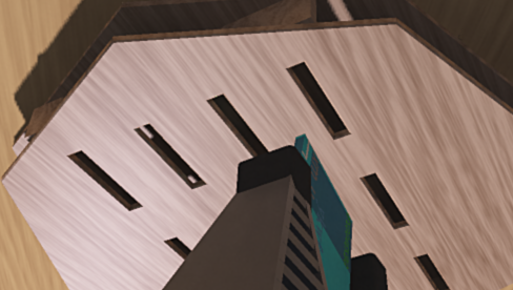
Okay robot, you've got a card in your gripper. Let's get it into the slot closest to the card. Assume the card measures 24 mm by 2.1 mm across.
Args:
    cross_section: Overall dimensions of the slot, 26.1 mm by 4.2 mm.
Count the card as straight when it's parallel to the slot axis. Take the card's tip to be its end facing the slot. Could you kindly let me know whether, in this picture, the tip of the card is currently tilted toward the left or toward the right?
The tip is tilted toward the right.
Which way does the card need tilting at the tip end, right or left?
Left
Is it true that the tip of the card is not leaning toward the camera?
Yes
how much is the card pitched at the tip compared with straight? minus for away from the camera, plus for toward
-16°
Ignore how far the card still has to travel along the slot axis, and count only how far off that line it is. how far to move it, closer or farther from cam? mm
farther, 5.6 mm
